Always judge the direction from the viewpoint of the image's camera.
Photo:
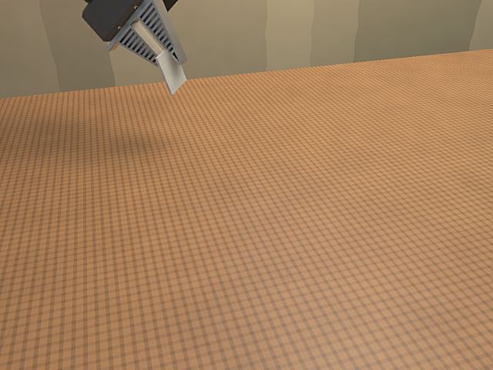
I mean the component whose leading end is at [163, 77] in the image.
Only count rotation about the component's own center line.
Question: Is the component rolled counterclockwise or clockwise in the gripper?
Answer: Clockwise

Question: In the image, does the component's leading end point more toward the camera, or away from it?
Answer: Toward
